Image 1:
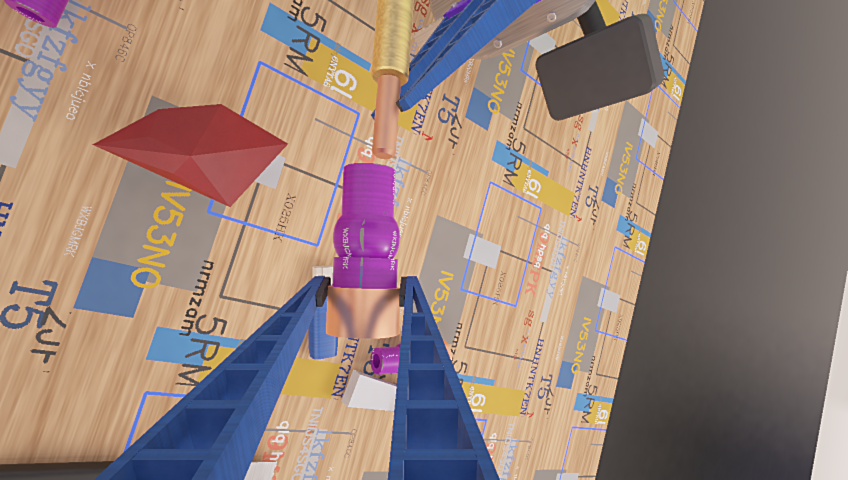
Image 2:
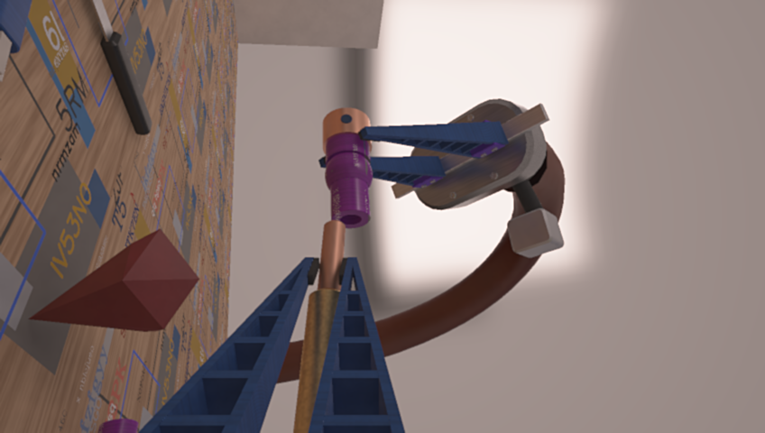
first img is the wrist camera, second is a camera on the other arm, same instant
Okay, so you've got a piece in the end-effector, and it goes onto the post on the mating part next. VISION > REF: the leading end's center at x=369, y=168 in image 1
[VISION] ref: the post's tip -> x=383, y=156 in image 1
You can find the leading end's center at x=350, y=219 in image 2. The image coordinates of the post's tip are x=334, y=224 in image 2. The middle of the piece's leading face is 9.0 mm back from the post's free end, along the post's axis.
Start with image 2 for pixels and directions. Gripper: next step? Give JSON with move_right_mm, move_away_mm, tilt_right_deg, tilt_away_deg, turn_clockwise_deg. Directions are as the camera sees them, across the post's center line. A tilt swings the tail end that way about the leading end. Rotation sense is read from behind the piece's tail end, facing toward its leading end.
{"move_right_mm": -6.4, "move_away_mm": -9.0, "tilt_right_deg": 5, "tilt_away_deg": 6, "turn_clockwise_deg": 0}
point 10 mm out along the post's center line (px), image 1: x=381, y=182
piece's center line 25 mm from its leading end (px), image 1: x=366, y=244
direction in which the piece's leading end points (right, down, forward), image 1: [0.03, -1.00, 0.06]
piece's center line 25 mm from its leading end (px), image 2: x=348, y=172
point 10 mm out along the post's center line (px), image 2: x=336, y=204
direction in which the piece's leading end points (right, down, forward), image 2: [0.08, 0.87, -0.48]
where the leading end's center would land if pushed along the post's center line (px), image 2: x=349, y=237
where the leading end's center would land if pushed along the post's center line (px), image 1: x=371, y=143

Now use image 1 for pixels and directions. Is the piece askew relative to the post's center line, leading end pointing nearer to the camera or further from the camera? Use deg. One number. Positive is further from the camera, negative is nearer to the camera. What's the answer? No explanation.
-7.7

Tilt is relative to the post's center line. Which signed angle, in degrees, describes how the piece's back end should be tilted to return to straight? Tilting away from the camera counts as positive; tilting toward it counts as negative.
-7.7°
